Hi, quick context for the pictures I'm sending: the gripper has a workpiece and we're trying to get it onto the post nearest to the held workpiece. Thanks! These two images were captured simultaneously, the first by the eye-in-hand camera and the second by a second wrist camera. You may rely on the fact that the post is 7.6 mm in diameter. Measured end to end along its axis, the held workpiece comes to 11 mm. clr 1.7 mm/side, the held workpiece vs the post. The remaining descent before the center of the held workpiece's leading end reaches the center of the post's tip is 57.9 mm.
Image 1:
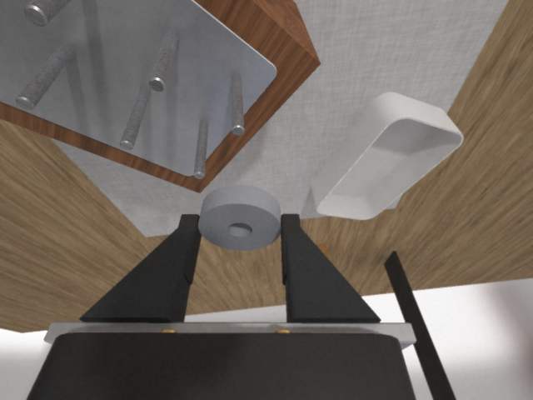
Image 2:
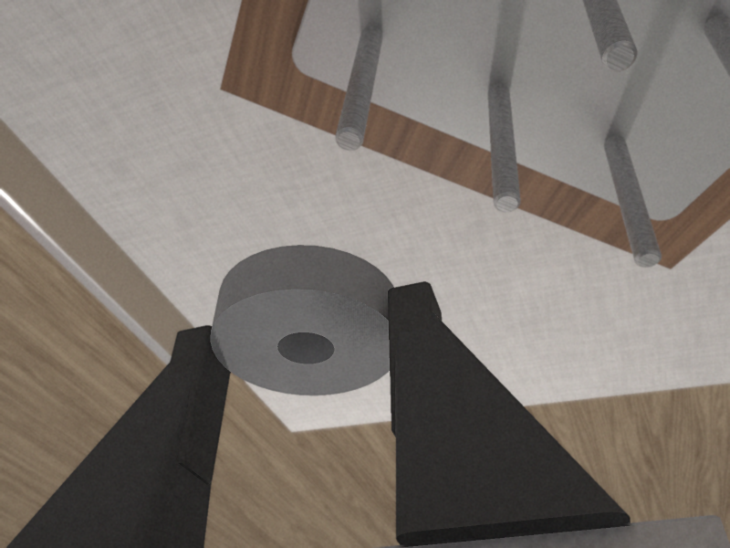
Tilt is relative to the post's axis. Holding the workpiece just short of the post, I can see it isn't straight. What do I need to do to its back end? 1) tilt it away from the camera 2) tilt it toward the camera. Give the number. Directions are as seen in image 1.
1

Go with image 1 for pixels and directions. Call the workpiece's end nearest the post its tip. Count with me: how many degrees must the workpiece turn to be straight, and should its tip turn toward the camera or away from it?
4 degrees, toward the camera.
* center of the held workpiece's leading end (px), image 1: (241, 211)
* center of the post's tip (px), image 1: (237, 131)
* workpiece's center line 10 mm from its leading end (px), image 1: (240, 228)
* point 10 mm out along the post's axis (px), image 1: (238, 142)
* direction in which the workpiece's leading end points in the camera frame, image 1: [0.01, -0.76, 0.65]
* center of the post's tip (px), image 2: (348, 141)
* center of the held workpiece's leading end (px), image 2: (309, 305)
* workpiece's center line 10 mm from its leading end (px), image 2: (306, 345)
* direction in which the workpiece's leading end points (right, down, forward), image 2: [0.01, -0.76, 0.65]
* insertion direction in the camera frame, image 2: [0.11, -0.73, 0.68]
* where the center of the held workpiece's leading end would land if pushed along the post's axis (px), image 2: (346, 141)
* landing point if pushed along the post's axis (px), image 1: (239, 131)

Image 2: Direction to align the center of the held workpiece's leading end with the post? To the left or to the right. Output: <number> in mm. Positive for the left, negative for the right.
-0.7

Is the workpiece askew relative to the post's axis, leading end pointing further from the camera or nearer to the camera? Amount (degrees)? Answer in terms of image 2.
1° nearer

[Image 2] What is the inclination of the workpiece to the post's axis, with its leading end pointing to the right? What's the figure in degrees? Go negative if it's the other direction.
-6

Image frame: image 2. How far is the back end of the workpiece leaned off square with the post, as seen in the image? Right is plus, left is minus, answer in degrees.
6°
